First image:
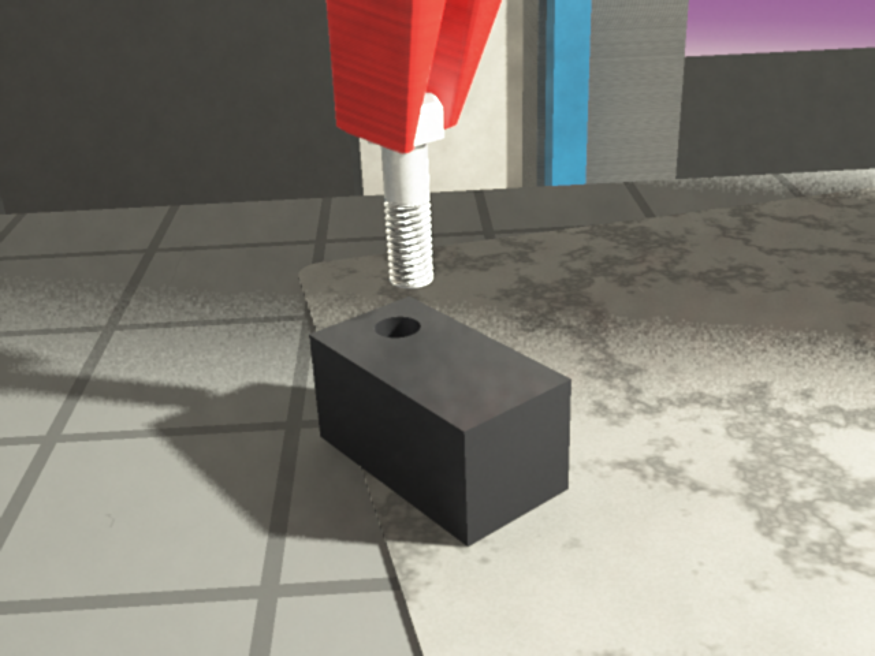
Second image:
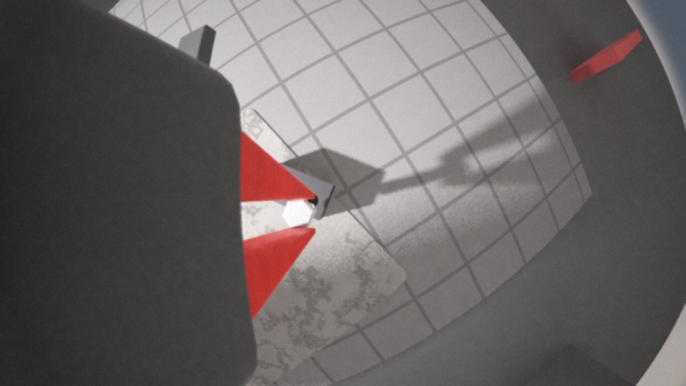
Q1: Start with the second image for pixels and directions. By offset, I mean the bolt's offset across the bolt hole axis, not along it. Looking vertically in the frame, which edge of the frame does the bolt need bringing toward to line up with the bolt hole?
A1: The top edge
